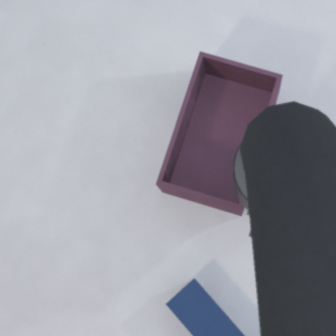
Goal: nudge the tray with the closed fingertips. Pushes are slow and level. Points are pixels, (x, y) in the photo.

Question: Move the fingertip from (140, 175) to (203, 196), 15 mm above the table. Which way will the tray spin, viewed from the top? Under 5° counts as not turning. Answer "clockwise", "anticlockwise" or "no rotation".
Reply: anticlockwise
